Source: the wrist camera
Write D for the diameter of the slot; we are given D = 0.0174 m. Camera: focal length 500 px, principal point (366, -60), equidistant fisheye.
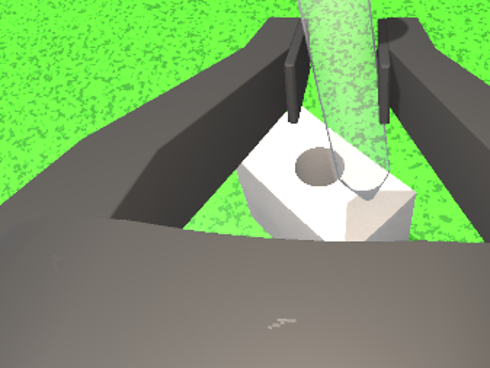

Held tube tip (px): (368, 195)
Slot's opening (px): (319, 166)
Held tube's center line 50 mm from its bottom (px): (347, 82)
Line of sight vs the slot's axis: 34.6°
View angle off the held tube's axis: 34.7°
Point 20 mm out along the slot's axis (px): (316, 131)
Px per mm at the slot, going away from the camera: 2.3
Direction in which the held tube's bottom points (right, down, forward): [0.10, 0.89, 0.44]

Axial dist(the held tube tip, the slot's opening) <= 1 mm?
No
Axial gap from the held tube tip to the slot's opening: 8.3 mm
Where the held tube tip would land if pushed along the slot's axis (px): (367, 208)

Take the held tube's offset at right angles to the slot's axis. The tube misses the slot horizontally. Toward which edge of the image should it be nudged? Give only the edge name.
left

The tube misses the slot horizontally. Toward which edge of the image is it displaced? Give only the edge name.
right

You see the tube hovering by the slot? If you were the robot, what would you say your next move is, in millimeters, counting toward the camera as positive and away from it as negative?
-17.9 mm

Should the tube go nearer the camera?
No

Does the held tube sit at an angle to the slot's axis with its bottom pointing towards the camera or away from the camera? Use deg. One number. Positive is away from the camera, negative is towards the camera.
-3.7

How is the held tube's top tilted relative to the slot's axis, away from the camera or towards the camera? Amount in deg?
Away, 3.7°

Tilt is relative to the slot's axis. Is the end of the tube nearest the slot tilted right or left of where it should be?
right

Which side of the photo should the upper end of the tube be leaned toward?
The right.
